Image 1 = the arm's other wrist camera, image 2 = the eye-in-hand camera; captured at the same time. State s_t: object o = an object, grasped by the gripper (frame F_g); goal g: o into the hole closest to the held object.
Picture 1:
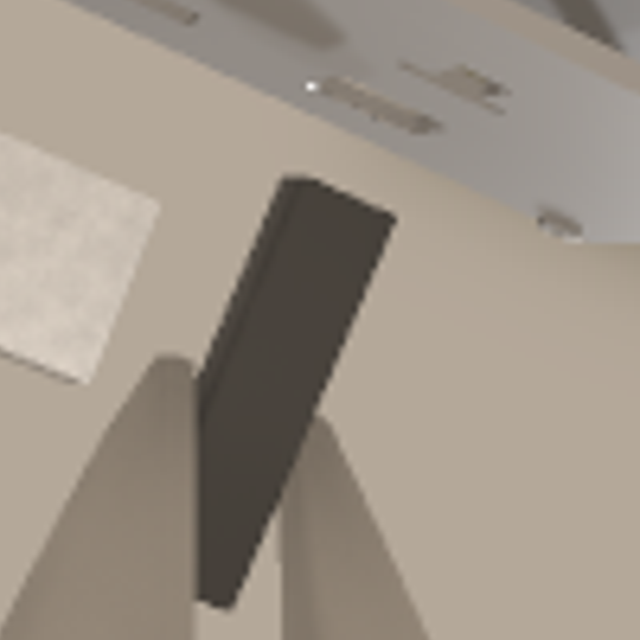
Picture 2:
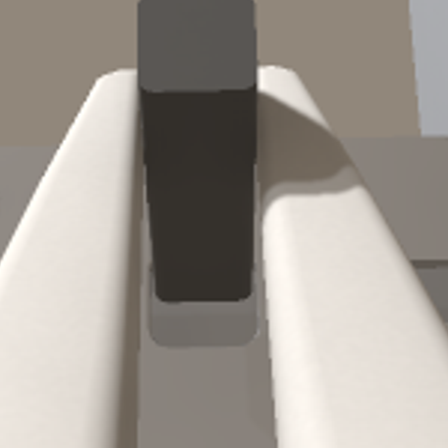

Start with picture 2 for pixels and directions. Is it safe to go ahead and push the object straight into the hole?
Yes. It's lined up and straight, so guide it straight in.

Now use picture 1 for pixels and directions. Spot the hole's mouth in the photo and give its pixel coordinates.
[376, 106]

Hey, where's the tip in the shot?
[338, 197]

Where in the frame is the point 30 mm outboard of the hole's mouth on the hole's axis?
[244, 421]

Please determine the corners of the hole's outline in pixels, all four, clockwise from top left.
[306, 86], [338, 75], [450, 127], [410, 134]

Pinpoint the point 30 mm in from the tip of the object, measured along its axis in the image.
[206, 512]

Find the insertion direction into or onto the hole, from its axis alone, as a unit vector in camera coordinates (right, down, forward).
[0.39, -0.92, -0.01]

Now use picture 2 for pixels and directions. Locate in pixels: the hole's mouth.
[203, 297]

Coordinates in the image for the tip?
[202, 257]

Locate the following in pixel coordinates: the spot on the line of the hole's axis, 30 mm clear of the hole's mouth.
[199, 142]

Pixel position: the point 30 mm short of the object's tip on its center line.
[198, 88]

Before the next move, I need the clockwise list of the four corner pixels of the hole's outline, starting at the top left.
[149, 250], [254, 248], [258, 344], [150, 347]

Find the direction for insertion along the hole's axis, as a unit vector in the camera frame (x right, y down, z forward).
[0.02, 0.54, 0.84]

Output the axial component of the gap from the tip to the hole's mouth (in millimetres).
8.6 mm

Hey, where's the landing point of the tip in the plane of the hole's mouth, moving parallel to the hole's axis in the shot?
[203, 297]

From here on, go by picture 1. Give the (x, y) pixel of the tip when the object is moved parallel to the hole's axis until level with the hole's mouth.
[376, 106]
